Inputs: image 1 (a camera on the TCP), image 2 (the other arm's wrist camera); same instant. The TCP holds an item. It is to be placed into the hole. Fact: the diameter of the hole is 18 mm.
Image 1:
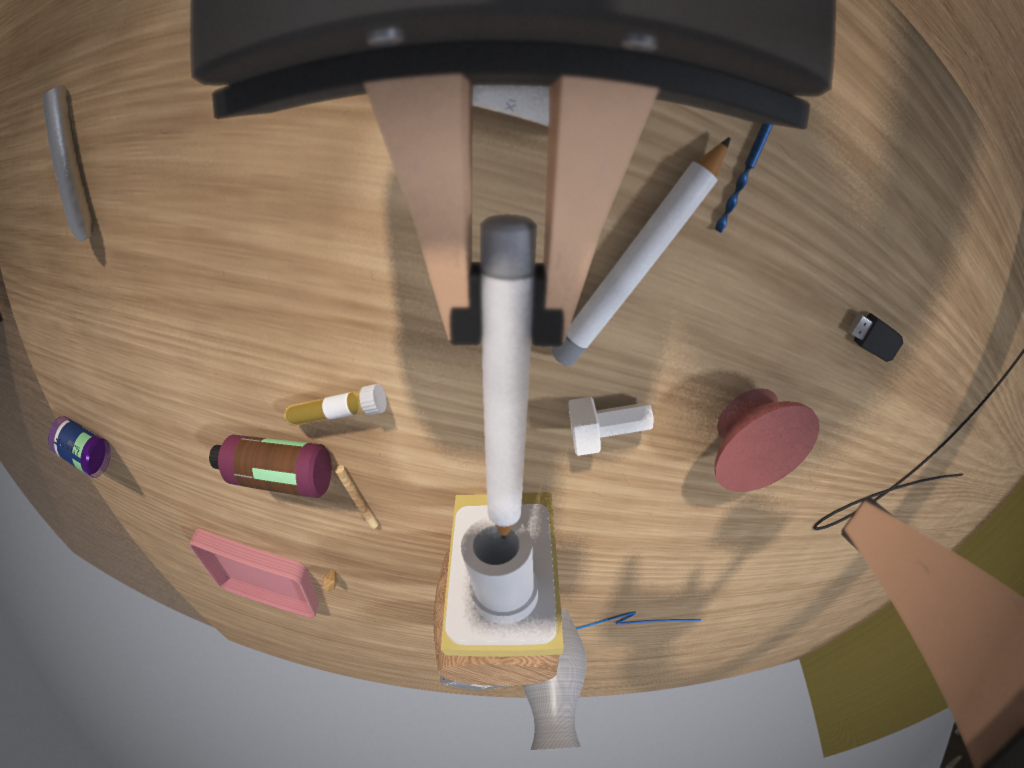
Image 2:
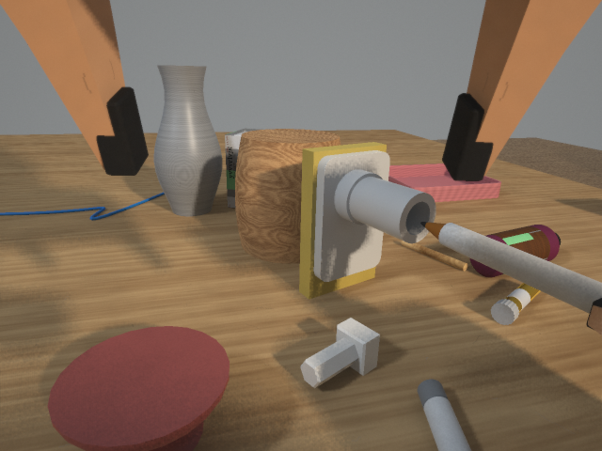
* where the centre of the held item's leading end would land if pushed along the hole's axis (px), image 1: [504, 544]
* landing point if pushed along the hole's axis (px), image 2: [413, 219]

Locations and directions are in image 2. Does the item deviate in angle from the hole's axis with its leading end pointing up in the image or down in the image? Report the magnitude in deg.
up, 2 degrees
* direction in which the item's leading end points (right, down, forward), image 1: [-0.02, 0.80, 0.60]

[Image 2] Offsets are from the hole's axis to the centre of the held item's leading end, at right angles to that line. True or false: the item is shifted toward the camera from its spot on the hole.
True
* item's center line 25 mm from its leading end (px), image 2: [461, 240]
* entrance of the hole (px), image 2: [418, 218]
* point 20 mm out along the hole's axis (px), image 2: [451, 230]
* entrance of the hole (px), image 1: [496, 544]
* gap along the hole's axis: 5.0 mm
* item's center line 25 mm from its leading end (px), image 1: [504, 498]
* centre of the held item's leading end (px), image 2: [421, 222]

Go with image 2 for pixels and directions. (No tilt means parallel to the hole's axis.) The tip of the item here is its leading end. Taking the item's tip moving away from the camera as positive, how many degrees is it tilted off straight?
4°

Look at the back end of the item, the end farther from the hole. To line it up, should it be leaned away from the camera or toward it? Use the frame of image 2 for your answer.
Away
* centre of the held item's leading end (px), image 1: [503, 537]
